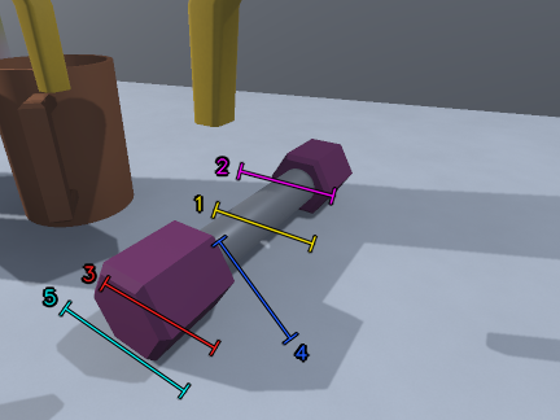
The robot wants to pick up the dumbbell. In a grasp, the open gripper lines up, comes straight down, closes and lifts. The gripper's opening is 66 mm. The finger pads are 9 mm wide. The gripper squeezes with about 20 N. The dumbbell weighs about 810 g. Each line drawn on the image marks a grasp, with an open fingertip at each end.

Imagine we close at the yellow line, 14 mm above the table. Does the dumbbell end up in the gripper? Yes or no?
Yes
